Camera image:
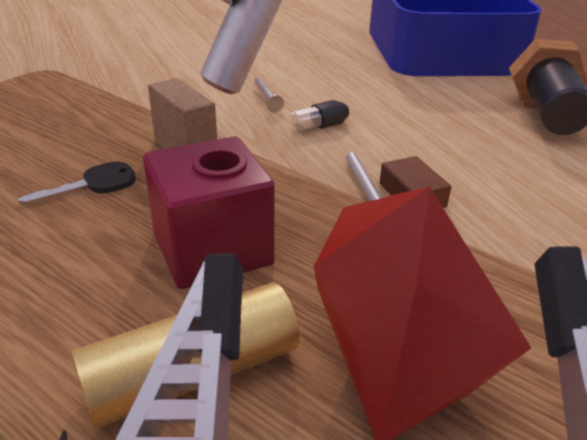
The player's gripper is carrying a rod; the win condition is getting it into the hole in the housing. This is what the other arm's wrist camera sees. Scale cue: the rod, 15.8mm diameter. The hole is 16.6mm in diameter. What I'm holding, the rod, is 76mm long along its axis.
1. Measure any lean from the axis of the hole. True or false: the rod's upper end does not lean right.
false
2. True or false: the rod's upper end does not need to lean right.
true
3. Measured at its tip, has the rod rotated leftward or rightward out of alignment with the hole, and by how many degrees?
Leftward, 27.3°
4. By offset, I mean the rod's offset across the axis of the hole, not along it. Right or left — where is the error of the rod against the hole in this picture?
Right
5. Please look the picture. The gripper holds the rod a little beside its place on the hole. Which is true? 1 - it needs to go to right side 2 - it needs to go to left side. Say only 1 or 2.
2
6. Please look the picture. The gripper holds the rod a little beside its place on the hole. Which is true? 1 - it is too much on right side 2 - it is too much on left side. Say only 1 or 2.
1
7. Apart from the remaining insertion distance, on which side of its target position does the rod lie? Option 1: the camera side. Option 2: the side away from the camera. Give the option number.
1
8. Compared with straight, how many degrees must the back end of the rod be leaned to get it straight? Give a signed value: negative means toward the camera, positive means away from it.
-12.9°
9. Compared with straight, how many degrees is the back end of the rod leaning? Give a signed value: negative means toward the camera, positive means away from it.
+12.9°
